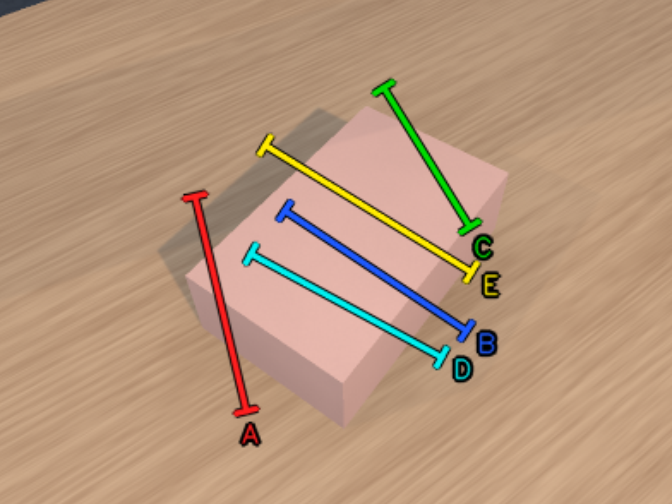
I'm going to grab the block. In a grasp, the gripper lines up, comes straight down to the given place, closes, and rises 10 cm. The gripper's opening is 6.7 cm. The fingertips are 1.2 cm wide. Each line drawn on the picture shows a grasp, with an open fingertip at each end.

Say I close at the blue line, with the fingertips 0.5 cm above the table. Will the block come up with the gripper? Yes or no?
Yes
